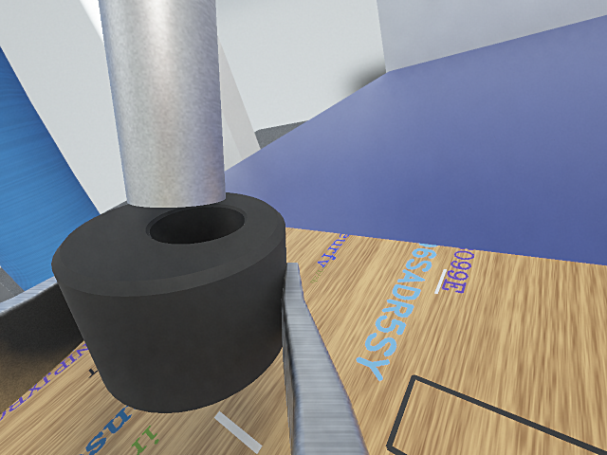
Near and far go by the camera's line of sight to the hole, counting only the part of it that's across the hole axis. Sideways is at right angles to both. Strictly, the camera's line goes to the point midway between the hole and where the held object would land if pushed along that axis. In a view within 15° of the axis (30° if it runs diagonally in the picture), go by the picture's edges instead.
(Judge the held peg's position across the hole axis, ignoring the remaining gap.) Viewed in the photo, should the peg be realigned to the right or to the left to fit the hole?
Right
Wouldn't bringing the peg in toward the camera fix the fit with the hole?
No
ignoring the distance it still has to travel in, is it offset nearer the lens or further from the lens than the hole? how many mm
nearer the lens, 5.3 mm
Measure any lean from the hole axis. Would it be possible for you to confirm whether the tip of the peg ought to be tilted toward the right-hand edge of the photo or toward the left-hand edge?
It ought to be tilted toward the right-hand edge.
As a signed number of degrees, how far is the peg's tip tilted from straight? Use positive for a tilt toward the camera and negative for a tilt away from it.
+9°
